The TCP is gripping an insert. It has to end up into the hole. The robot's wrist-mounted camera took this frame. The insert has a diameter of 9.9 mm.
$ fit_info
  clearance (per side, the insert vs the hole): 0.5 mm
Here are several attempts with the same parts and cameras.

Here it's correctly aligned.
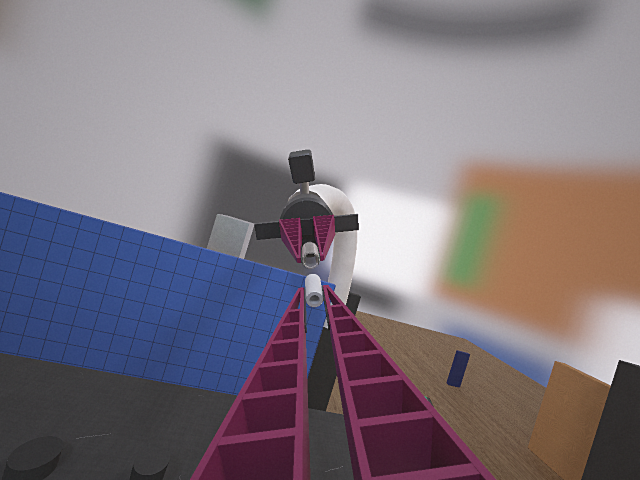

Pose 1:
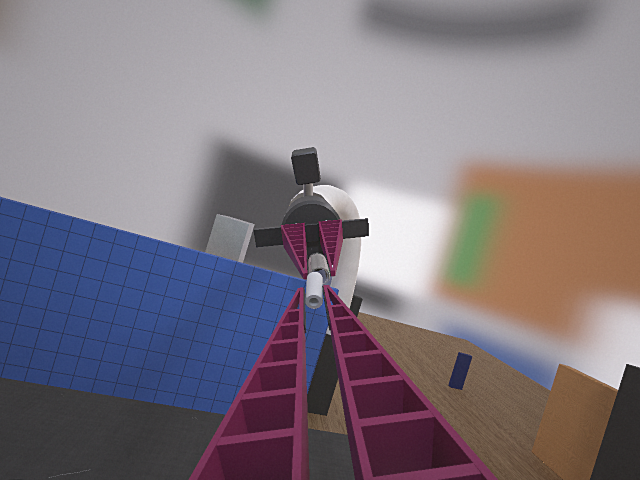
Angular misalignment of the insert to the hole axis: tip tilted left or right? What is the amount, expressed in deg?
right, 5°

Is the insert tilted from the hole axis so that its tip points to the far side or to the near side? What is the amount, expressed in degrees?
near side, 7°
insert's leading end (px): (314, 278)
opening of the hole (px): (319, 276)

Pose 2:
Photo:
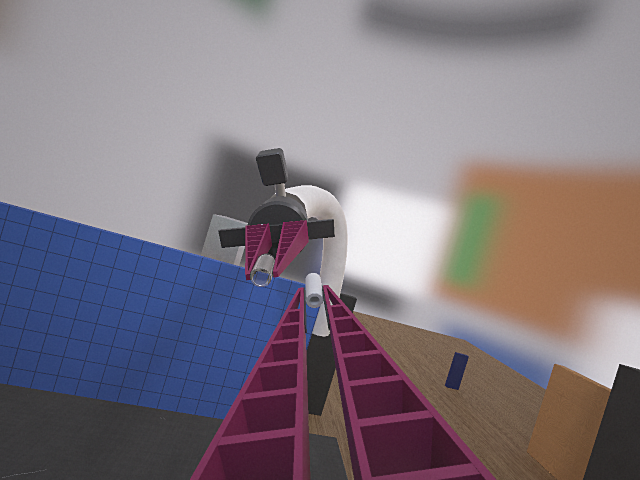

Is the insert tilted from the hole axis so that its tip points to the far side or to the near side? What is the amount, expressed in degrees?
near side, 4°
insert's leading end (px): (313, 279)
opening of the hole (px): (260, 277)

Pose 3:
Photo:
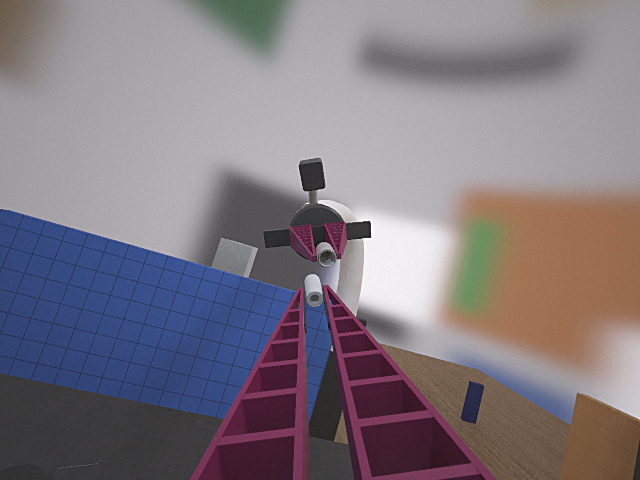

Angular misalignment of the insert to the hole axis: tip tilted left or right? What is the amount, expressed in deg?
left, 1°

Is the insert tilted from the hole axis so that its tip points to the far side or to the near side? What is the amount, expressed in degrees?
near side, 5°
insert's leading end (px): (312, 281)
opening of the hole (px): (327, 258)

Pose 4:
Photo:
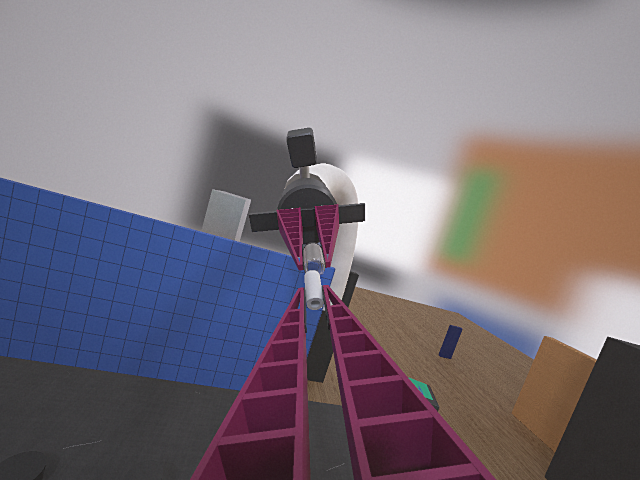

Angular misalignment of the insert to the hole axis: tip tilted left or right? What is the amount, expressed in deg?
left, 1°

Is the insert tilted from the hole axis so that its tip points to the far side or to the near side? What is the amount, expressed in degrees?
near side, 10°
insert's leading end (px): (312, 276)
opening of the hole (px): (314, 268)

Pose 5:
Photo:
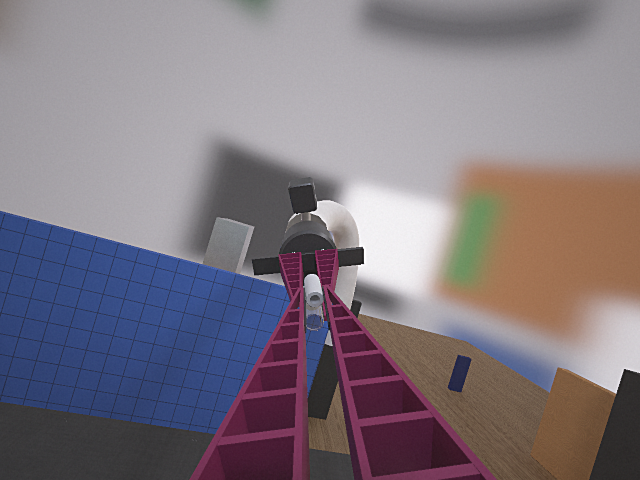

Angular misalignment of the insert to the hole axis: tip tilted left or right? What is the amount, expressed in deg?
left, 2°

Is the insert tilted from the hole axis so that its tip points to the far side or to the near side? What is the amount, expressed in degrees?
0°
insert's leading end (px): (311, 281)
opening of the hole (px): (313, 322)

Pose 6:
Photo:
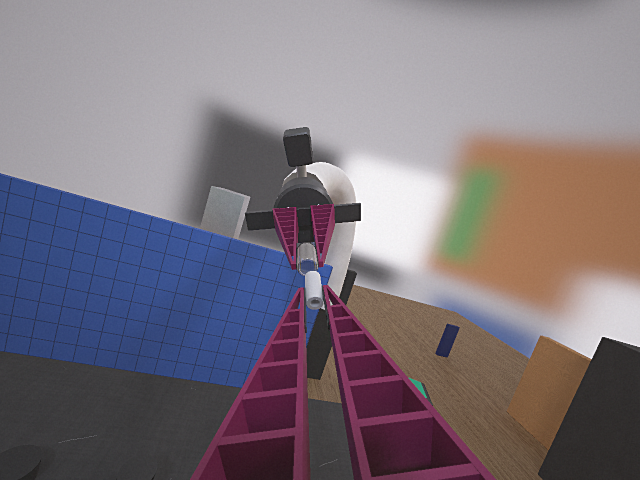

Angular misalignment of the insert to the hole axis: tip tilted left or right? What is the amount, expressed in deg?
0°

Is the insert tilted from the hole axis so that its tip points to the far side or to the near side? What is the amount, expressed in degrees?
near side, 7°
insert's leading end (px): (312, 277)
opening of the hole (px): (307, 268)

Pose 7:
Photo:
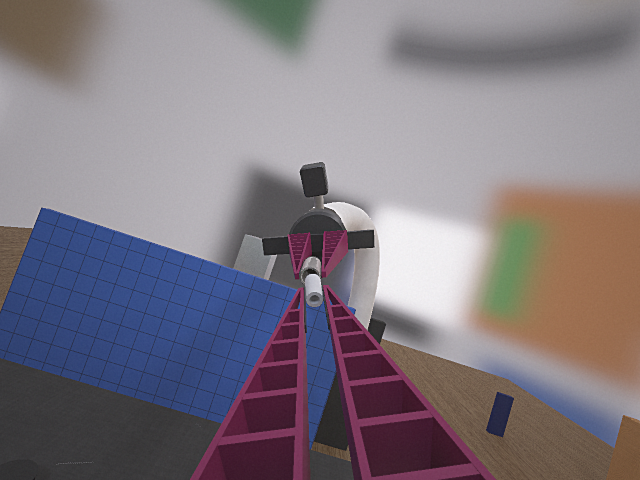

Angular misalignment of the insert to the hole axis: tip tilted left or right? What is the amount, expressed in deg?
left, 7°

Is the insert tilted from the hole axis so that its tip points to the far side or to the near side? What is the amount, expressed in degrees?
near side, 4°
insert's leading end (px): (312, 280)
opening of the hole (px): (309, 276)
